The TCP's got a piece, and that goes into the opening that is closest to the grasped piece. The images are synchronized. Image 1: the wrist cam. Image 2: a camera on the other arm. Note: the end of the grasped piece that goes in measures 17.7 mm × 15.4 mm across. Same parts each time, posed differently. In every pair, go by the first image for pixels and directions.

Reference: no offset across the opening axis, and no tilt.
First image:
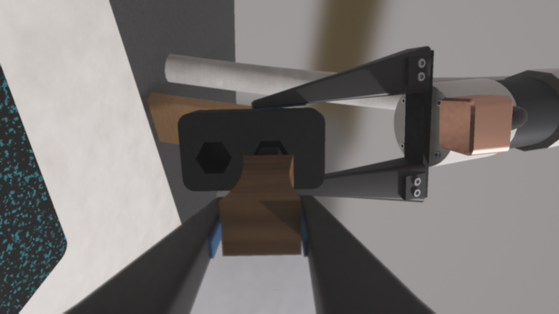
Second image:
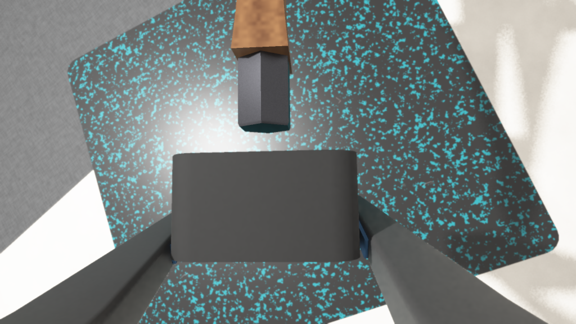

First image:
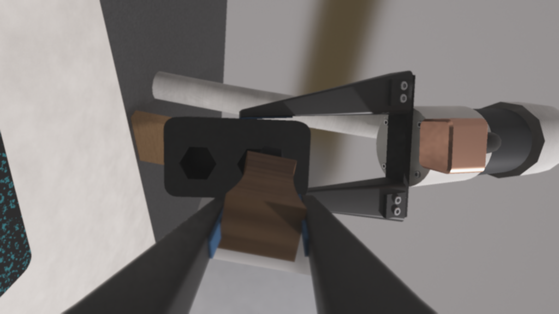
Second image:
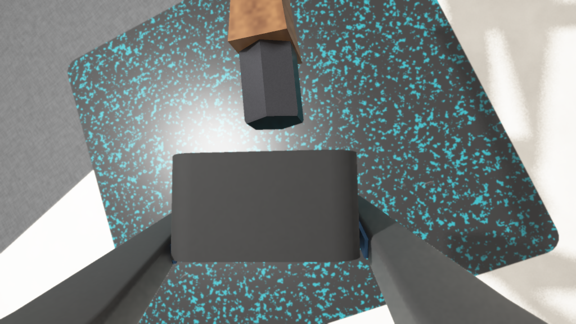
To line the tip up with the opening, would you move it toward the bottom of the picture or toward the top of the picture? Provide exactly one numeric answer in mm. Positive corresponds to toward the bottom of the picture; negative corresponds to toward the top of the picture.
3.7
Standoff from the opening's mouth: 10.7 mm

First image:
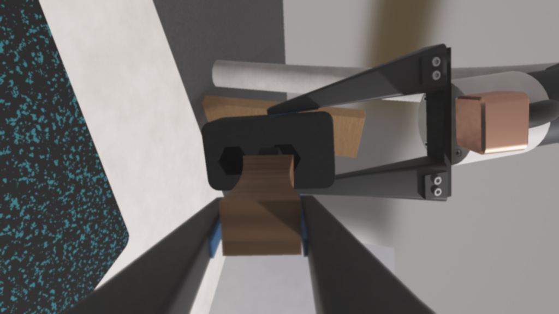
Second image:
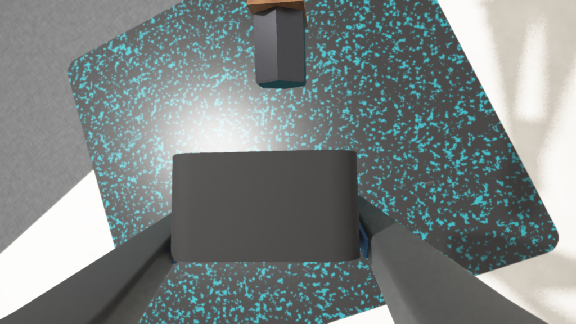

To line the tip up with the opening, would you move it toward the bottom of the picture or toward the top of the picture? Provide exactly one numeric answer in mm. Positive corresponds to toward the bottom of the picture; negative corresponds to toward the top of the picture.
4.9
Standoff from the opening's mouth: 25.6 mm

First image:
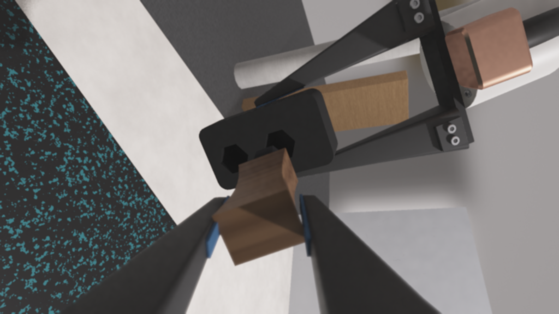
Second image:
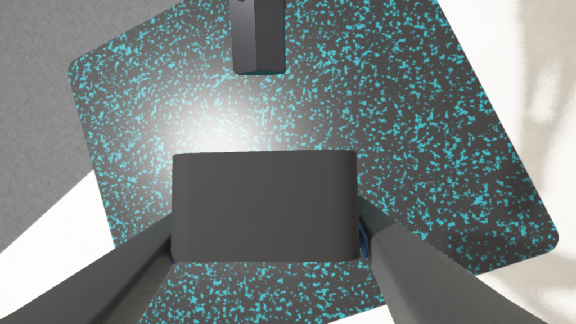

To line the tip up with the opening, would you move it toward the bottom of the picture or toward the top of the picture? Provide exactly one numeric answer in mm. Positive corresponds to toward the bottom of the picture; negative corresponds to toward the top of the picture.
-0.1
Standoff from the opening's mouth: 27.8 mm
